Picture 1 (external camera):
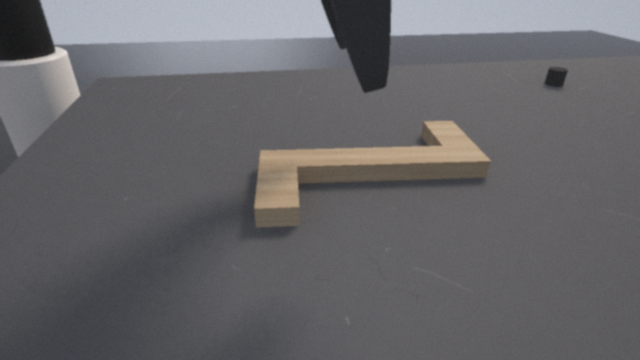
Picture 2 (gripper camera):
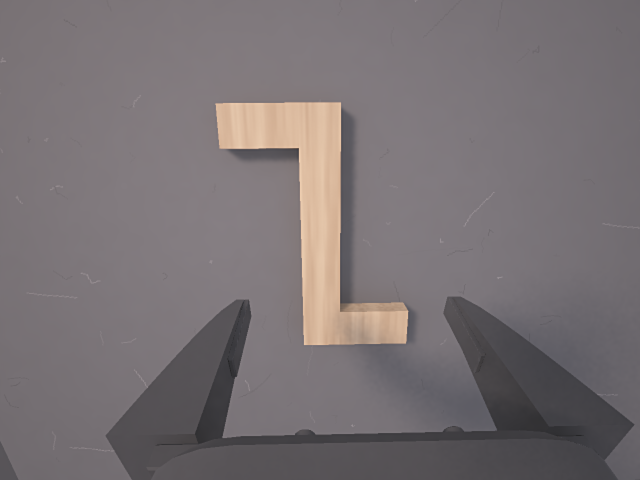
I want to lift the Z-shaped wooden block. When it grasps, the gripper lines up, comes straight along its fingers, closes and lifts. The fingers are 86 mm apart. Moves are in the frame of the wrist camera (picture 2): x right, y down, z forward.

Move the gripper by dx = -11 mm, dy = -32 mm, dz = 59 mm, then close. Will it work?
Yes.
